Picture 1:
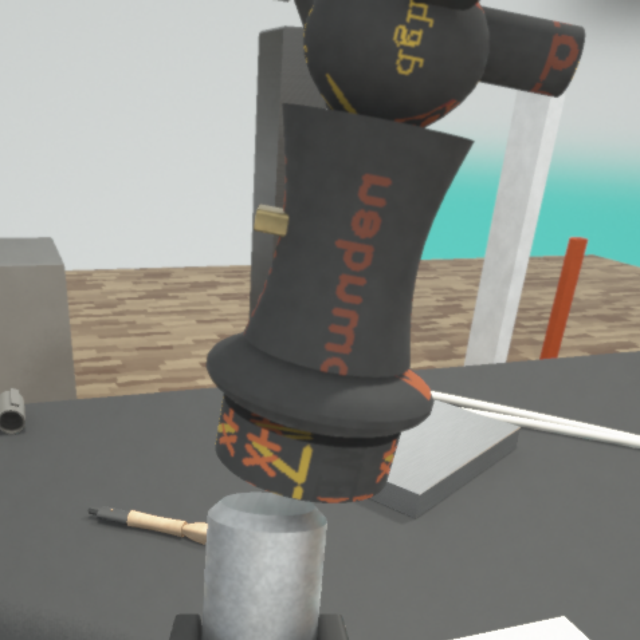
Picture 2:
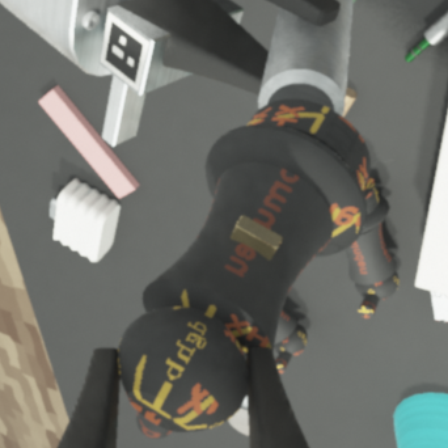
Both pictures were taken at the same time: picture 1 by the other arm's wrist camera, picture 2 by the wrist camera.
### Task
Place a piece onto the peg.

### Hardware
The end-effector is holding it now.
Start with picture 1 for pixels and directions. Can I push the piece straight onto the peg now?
Not yet. Swing the piece's back end 7° left and 14° farther from the camera, pivoting on its leading end. Move the piece 4.6 mm left and 4.2 mm closer to the camera. Then slide it straight on.
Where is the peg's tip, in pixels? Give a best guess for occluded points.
(268, 503)
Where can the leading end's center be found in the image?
(301, 460)
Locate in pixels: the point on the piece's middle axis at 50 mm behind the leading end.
(380, 108)
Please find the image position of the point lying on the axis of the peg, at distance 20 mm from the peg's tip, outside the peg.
(277, 373)
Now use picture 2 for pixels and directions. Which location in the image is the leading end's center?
(307, 151)
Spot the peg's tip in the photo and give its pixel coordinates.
(300, 111)
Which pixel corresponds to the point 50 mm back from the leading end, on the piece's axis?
(200, 336)
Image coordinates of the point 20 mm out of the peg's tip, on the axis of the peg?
(290, 173)
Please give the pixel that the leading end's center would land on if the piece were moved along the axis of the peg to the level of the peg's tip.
(309, 133)
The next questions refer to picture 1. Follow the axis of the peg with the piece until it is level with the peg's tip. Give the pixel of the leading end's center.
(298, 499)
